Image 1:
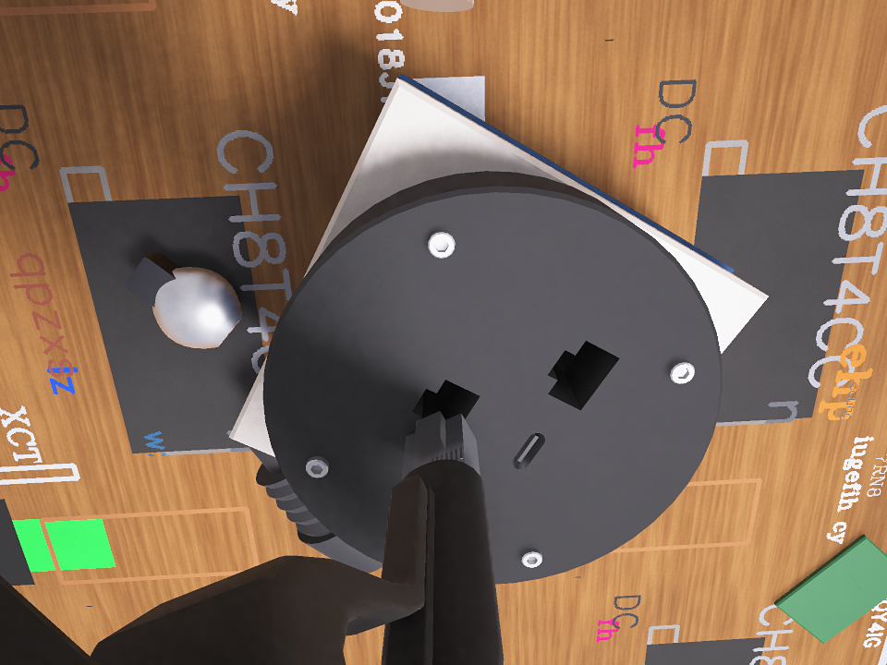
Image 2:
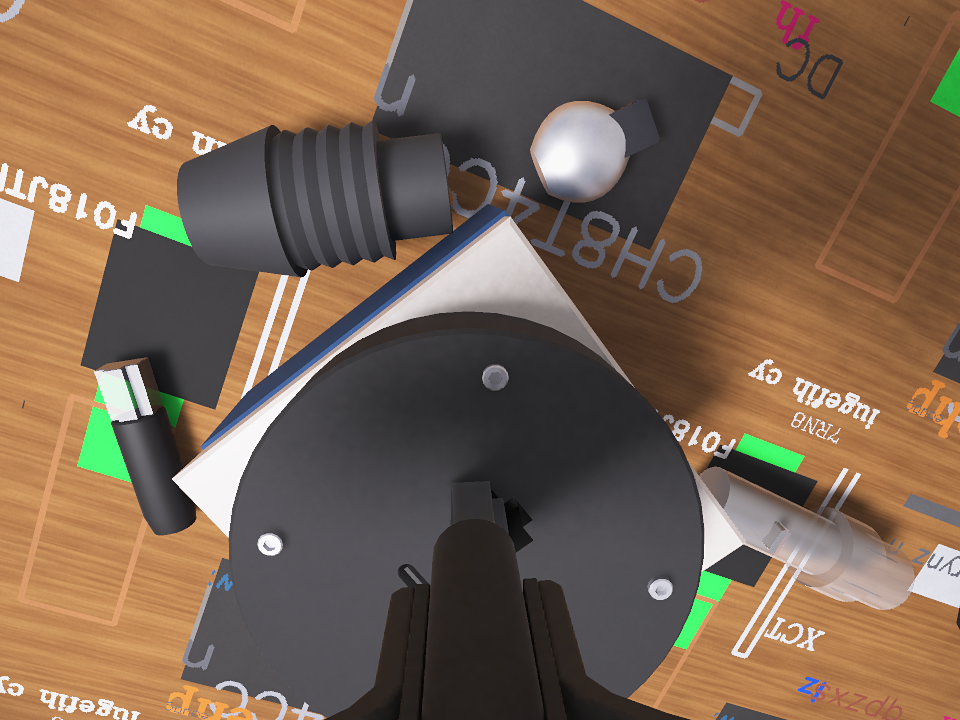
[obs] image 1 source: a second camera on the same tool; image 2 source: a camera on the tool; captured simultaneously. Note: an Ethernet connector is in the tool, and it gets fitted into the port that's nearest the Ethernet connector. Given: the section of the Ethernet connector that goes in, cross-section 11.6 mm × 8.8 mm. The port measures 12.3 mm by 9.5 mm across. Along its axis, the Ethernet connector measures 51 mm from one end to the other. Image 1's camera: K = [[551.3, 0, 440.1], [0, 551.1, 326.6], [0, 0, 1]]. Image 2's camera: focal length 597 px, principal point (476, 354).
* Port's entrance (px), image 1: (446, 413)
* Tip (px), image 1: (441, 437)
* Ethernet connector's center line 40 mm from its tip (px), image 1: (442, 625)
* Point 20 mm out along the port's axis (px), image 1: (448, 483)
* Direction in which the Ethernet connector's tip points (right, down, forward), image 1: [0.00, -0.39, 0.92]
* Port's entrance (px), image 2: (496, 527)
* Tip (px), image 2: (471, 512)
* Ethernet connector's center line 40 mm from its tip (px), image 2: (481, 687)
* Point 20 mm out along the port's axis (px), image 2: (505, 597)
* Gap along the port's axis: 0.2 mm
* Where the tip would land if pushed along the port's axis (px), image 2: (471, 511)
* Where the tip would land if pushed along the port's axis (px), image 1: (441, 437)

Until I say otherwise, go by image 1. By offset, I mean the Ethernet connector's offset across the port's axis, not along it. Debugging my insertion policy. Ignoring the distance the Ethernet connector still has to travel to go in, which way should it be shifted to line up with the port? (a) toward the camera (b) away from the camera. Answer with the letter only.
a

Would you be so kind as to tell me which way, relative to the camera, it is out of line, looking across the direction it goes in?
Away from the camera

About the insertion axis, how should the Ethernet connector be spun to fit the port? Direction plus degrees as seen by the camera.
CCW 35.0°

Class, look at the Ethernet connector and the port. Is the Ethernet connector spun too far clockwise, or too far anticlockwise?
clockwise

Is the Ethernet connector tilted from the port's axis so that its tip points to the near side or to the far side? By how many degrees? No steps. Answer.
Far side, 0.1 deg

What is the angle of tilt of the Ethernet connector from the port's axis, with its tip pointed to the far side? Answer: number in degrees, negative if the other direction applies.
+0.1

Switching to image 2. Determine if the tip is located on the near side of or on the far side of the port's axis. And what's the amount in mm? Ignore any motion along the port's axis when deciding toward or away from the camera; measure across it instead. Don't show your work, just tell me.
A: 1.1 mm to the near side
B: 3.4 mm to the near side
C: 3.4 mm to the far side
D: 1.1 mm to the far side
B

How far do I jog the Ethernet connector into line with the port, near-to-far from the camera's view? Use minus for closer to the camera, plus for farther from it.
+3.4 mm
